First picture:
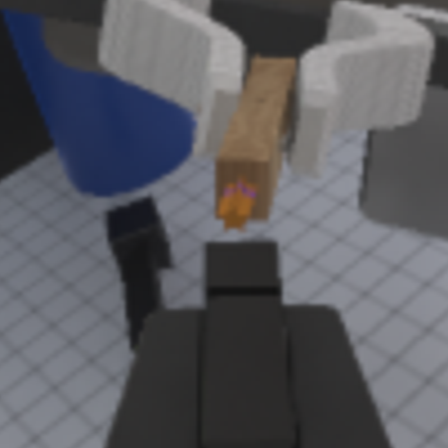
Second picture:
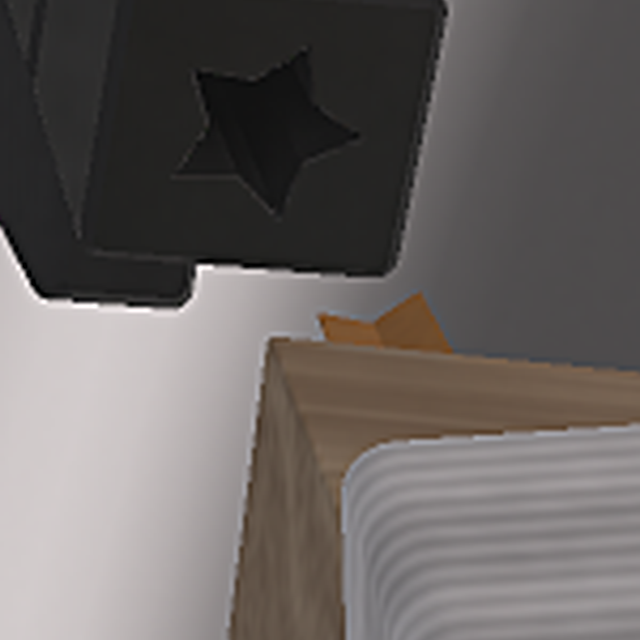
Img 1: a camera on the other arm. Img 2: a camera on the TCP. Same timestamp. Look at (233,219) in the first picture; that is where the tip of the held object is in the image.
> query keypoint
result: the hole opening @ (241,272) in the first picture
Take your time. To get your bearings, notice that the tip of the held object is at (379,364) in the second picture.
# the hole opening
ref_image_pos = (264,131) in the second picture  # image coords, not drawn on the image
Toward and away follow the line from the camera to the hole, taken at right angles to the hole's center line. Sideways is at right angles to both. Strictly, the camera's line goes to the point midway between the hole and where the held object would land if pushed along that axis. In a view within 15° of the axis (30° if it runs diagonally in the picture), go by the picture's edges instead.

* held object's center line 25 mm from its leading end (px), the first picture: (254,149)
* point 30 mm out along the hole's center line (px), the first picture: (238,162)
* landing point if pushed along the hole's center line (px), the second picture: (289,163)
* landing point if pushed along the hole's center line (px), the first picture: (234,266)

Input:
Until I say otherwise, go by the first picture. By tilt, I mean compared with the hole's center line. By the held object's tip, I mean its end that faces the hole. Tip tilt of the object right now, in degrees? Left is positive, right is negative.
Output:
+8°

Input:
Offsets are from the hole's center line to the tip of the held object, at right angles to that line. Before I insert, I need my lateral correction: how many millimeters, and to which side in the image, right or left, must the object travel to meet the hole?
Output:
1.0 mm, right

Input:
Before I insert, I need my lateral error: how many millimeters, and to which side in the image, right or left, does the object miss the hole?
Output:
1.0 mm, left

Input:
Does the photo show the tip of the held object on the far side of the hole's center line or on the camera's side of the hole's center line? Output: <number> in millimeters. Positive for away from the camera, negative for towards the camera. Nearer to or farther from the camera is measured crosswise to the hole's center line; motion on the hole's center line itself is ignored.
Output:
-0.9

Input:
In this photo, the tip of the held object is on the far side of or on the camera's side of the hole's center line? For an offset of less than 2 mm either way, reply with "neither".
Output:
neither

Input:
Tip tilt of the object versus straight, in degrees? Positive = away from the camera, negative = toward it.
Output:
-5°
